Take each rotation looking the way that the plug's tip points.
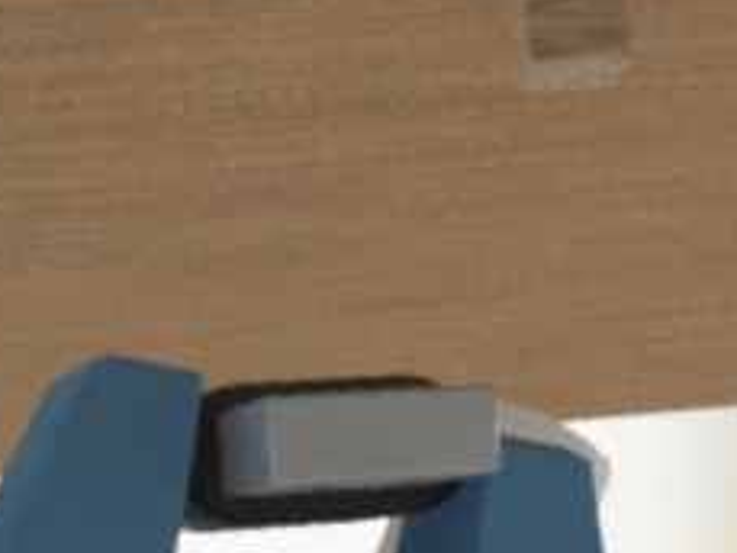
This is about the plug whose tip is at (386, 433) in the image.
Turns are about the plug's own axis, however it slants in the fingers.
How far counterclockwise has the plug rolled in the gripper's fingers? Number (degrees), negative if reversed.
-15

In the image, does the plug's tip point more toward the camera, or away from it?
Toward
